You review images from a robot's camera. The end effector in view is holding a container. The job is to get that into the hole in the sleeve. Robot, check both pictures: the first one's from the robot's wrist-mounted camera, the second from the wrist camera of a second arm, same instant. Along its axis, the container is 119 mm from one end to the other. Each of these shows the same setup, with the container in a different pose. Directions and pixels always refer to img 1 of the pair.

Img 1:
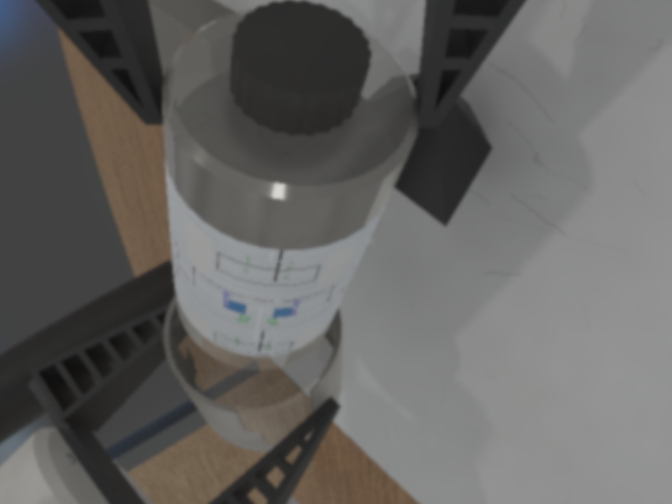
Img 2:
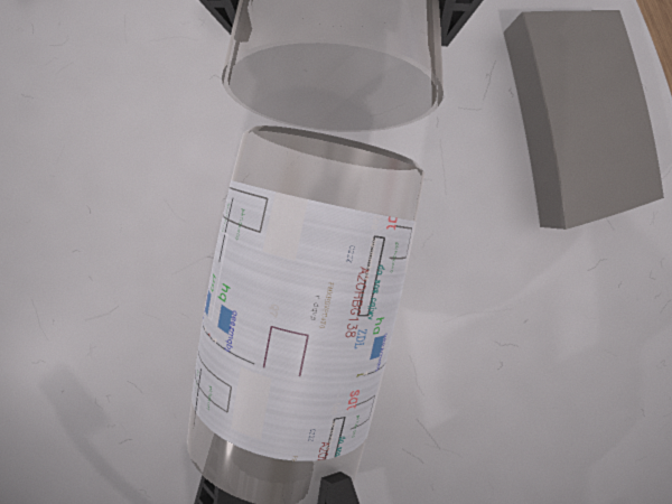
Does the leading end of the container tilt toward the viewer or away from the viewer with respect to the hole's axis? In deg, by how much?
away, 6°
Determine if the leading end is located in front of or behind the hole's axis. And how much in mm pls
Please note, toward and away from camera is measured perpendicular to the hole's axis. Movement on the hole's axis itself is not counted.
behind, 3.8 mm
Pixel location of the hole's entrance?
[251, 327]
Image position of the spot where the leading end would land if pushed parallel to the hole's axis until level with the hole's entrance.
[260, 315]

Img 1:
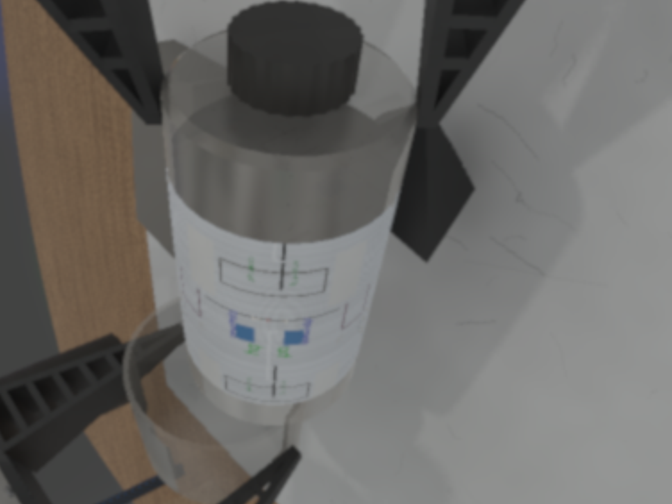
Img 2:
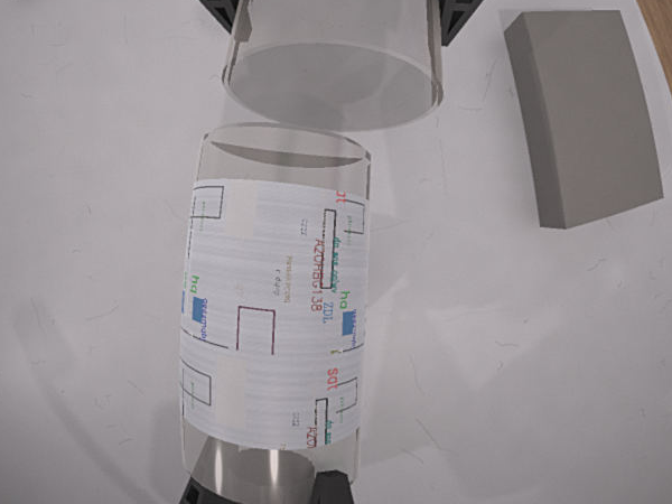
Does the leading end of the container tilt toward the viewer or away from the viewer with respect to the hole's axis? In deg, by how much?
0°
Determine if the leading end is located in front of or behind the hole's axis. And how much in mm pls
in front, 4.0 mm
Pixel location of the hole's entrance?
[216, 364]
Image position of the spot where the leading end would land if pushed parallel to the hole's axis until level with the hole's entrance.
[270, 374]
